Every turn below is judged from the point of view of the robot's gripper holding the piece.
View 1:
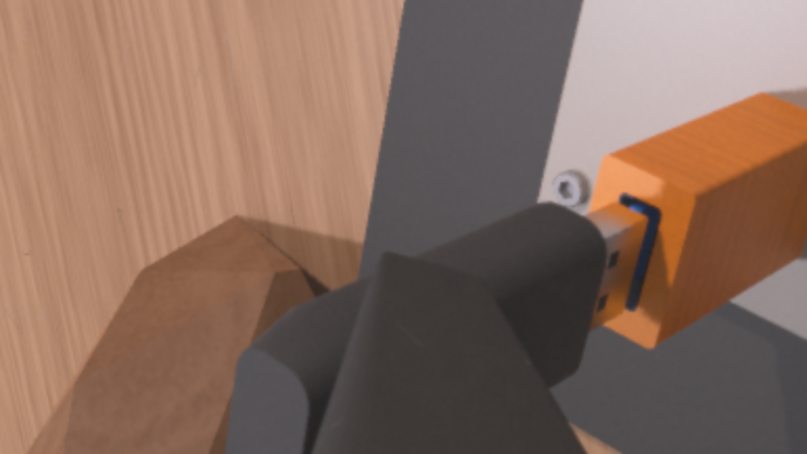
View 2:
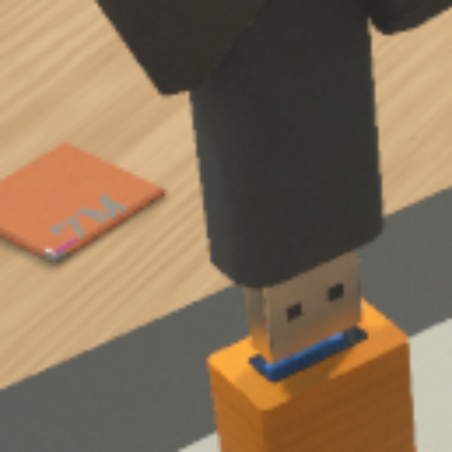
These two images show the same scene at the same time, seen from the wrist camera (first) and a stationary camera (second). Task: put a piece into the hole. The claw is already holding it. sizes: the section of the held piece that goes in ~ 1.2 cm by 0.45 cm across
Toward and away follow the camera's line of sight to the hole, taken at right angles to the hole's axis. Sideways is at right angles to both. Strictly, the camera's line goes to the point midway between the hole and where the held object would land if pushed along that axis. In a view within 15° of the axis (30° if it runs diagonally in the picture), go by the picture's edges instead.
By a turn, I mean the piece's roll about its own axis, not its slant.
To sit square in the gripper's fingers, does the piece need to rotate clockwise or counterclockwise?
Clockwise

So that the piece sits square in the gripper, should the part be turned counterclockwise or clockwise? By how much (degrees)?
Clockwise, 11 degrees
